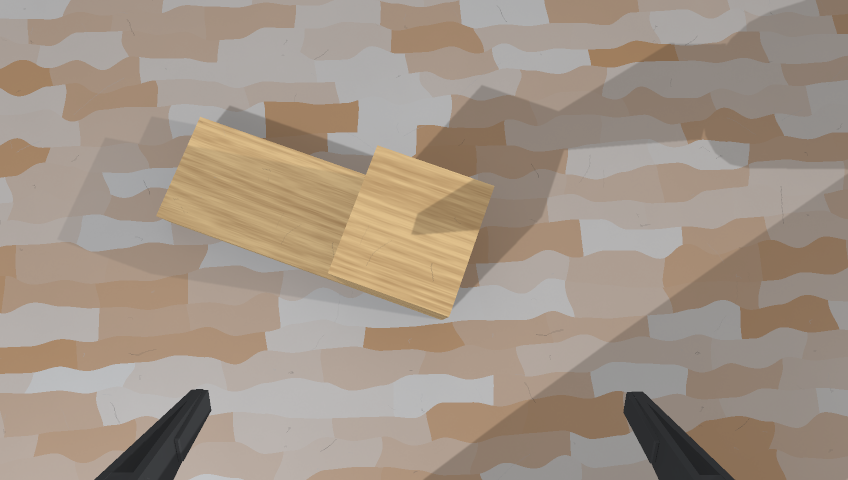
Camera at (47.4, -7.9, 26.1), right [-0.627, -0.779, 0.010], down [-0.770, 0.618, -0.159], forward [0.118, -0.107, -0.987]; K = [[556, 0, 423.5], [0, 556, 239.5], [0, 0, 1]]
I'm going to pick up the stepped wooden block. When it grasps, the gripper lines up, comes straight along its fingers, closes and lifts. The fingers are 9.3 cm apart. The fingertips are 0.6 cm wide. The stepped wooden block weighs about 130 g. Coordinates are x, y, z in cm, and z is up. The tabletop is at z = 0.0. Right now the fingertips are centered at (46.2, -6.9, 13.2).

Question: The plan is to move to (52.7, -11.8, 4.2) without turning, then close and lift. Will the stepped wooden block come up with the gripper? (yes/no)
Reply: yes

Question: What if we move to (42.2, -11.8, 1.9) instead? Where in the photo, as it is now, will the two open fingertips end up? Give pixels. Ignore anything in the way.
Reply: (458, 368) and (675, 369)

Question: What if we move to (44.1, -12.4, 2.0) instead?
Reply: (440, 322) and (656, 324)

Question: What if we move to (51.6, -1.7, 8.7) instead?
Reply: (22, 348) and (327, 350)

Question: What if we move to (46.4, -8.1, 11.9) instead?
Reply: (265, 357) and (636, 359)

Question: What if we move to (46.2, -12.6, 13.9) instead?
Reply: (410, 236) and (826, 239)

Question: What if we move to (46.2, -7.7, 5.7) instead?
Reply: (306, 359) and (564, 360)
